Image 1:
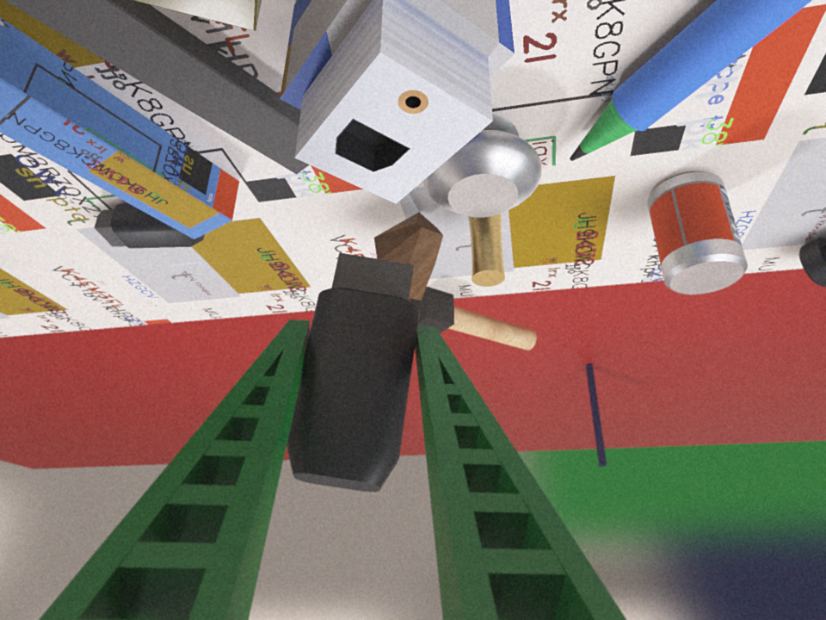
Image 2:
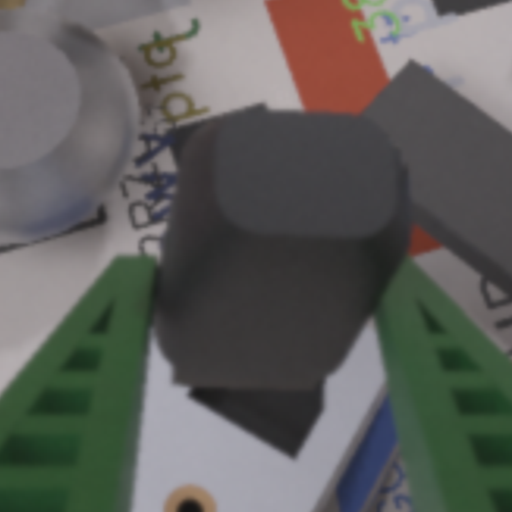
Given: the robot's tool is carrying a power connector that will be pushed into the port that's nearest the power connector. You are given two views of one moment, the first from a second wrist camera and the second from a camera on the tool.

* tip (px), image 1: (375, 271)
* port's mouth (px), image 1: (368, 148)
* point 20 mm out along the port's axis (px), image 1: (364, 210)
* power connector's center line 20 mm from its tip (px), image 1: (360, 353)
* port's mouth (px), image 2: (264, 386)
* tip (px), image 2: (242, 336)
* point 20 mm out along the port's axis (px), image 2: (267, 345)
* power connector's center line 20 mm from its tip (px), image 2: (265, 275)
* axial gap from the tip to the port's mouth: 40.7 mm
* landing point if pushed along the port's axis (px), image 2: (240, 422)
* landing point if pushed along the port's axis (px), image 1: (381, 136)
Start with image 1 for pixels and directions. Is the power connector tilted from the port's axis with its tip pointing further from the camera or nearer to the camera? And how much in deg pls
nearer, 2°
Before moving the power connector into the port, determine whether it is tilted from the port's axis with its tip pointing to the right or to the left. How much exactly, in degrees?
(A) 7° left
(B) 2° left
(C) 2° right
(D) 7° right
D
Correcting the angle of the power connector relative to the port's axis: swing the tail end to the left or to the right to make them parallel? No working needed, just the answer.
right
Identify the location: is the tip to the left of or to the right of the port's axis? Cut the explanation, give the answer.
right
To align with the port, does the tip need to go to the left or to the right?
left
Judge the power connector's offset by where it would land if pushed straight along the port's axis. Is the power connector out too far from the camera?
No
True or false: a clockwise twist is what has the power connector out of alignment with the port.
False
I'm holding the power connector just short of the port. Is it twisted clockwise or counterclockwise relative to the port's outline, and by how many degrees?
Counterclockwise, 31 degrees.
